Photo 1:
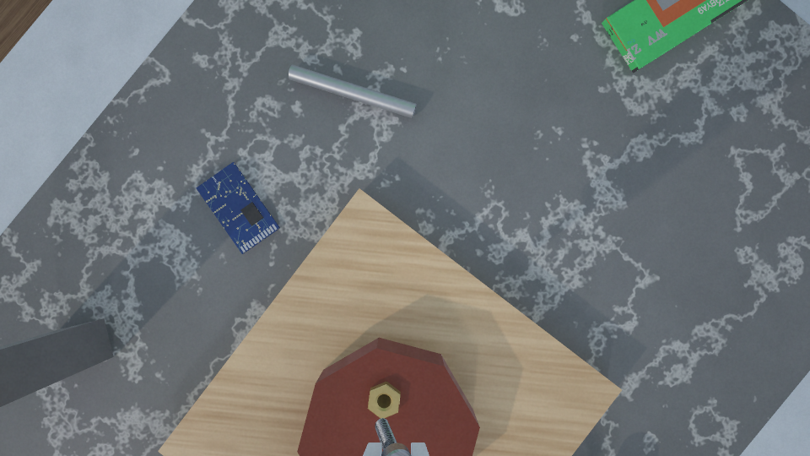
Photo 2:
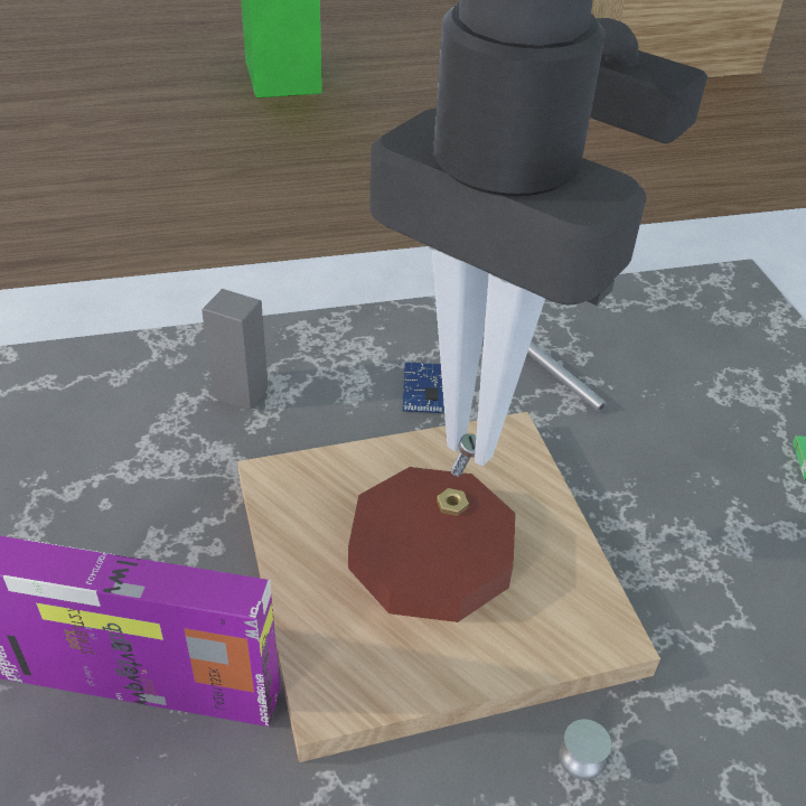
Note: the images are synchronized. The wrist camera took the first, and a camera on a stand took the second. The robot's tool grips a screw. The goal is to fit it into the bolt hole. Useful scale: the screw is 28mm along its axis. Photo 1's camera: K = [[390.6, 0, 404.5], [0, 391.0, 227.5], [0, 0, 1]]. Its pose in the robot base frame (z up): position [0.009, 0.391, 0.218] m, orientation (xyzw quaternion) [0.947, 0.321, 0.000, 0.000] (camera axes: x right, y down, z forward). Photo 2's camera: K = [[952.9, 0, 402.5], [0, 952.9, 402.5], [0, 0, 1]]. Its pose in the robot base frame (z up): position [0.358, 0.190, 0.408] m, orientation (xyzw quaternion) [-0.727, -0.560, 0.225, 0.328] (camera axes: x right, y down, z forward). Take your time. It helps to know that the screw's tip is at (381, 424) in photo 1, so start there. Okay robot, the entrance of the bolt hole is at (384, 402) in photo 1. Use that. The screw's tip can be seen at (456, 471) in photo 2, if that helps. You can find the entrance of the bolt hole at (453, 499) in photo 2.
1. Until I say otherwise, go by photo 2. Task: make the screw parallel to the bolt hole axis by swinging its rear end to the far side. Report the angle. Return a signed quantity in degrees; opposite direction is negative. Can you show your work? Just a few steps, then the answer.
Tip at (456, 471)
20 mm back along its center line: (467, 450)
If it were straight, that would be at (459, 444)
The difference has a component of 4.9 px to the near side
At about 1.45 px/mm, that's 4.9 / 1.45 = 3.4 mm
Its rear end leans asin(3.4 / 20) = 10° that way, so its tip points to the far side
Answer: 10

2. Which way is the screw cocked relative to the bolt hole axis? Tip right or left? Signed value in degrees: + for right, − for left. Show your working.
Tip at (456, 471)
20 mm back along its center line: (467, 450)
If it were straight, that would be at (459, 444)
The difference has a component of 8.5 px right
At about 2.03 px/mm, that's 8.5 / 2.03 = 4.2 mm
Its rear end leans asin(4.2 / 20) = 12° that way, so its tip points left
Answer: -12

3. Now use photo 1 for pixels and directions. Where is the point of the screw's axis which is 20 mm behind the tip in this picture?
(392, 453)

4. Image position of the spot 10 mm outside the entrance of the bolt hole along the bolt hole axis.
(382, 412)

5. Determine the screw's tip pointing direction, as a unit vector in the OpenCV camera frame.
[-0.27, -0.04, 0.96]

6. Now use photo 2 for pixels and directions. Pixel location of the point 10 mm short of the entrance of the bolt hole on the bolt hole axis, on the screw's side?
(454, 486)

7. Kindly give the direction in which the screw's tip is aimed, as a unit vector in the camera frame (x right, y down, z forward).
[-0.23, 0.56, 0.80]

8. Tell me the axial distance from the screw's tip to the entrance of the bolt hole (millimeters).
21.6 mm

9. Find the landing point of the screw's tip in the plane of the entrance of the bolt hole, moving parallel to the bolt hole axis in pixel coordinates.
(453, 499)

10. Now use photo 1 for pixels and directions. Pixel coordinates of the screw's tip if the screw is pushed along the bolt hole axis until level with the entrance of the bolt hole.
(384, 401)

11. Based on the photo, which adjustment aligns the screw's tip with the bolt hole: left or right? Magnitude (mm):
left, 0.1 mm

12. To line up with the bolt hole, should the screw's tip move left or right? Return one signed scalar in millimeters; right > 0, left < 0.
-0.1
